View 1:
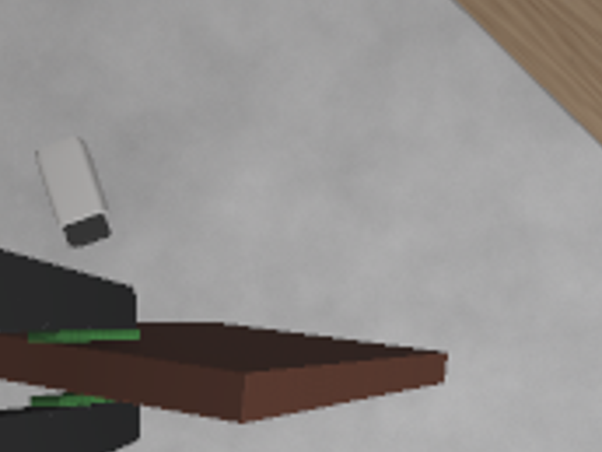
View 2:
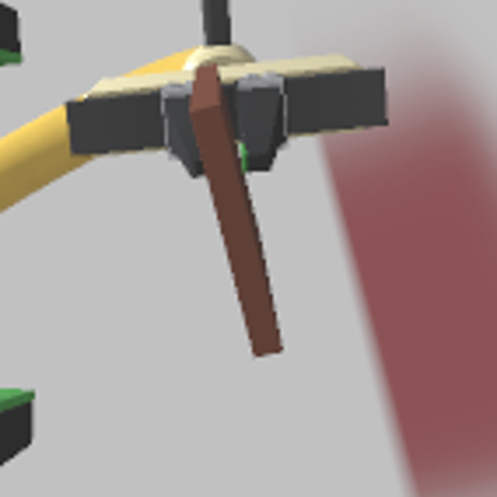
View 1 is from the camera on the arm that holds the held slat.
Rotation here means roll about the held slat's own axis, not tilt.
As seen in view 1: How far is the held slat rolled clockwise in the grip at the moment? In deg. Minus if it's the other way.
8.9
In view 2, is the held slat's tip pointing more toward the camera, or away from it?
toward
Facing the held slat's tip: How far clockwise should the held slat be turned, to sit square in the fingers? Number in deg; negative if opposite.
8.9
